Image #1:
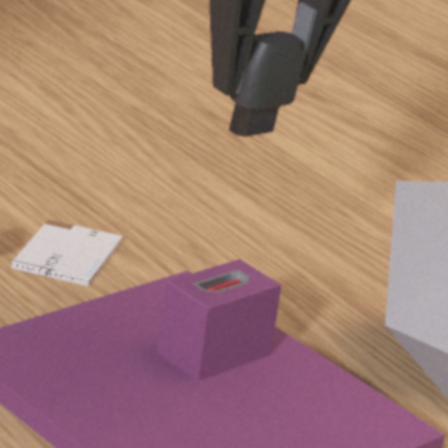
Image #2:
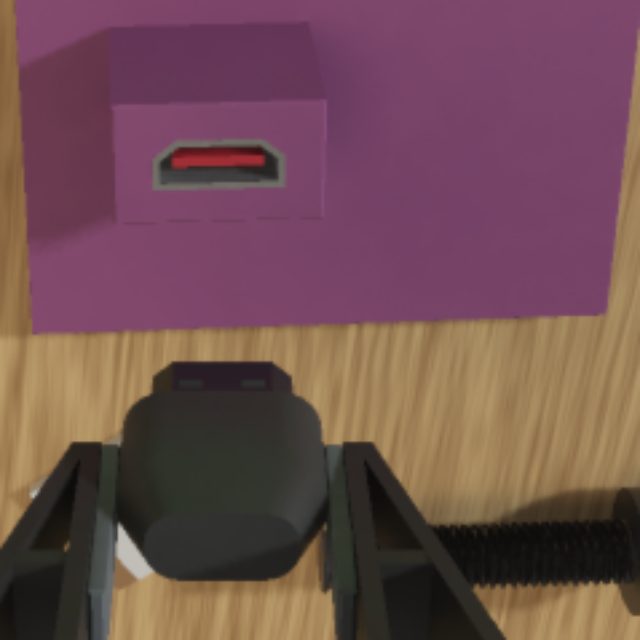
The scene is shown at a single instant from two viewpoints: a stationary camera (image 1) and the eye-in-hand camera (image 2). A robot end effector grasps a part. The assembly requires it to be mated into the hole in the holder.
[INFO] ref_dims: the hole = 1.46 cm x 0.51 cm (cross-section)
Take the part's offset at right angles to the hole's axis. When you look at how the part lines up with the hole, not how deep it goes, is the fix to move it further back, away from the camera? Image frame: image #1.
No
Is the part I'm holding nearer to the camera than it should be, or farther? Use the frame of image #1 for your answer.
It's farther than it should be.
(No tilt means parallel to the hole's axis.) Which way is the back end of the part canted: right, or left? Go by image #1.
It's canted right.
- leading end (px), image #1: (253, 131)
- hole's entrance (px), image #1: (224, 282)
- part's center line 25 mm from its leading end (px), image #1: (275, 42)
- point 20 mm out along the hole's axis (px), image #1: (233, 214)
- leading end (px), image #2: (222, 379)
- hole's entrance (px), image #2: (219, 164)
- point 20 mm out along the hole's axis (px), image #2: (229, 254)
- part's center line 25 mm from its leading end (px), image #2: (222, 537)
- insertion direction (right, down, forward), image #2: [-0.06, -0.43, 0.90]
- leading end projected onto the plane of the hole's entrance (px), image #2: (201, 158)
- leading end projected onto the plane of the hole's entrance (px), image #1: (232, 281)
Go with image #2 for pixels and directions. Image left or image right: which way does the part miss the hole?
Image left
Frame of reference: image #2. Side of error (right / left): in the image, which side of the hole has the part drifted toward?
Left
